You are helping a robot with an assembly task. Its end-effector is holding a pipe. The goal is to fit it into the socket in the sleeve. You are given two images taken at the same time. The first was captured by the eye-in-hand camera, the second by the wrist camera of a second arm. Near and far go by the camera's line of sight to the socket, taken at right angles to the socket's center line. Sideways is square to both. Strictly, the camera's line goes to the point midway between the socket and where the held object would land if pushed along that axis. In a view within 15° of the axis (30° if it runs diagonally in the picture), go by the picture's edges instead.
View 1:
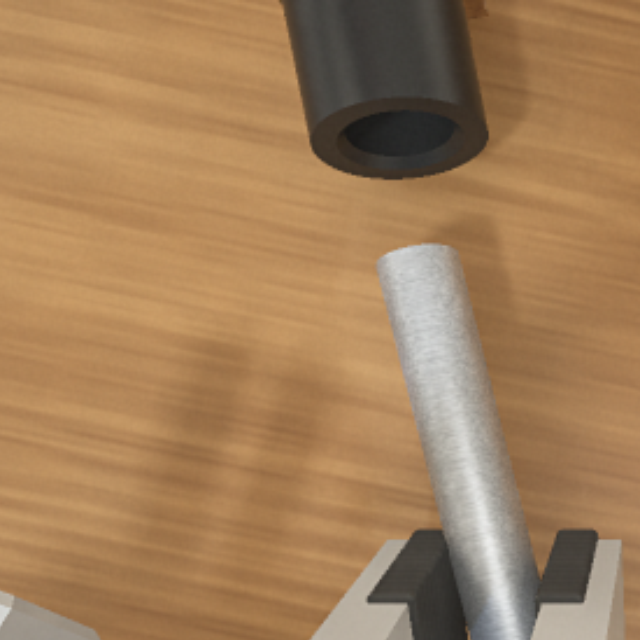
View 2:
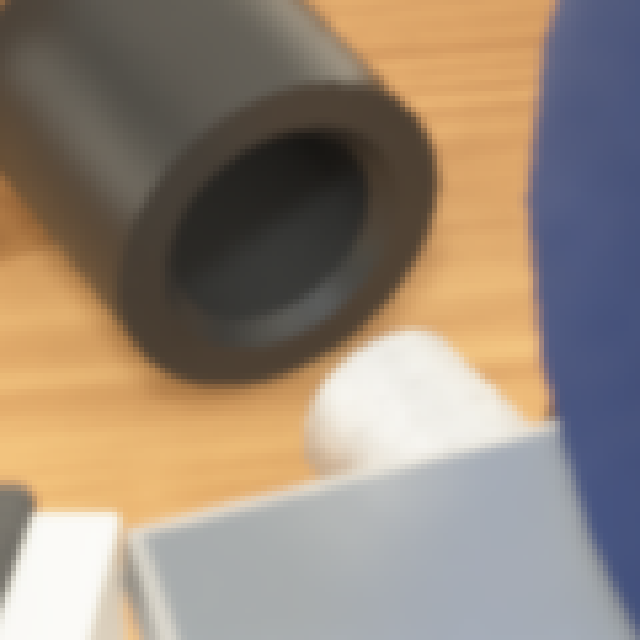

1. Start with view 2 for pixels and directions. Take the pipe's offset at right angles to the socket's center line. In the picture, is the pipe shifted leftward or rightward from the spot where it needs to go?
It's shifted leftward.
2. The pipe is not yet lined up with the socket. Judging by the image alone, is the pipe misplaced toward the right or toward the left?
Toward the left
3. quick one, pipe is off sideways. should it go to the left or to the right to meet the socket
to the right
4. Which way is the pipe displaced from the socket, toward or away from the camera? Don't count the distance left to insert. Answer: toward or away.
away
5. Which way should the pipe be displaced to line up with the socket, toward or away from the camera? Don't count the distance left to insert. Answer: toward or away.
toward
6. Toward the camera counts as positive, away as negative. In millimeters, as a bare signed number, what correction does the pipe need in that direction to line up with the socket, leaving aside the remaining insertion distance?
1
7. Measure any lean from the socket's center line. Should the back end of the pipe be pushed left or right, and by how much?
Left, 3°
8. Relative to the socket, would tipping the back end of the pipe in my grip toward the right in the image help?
No
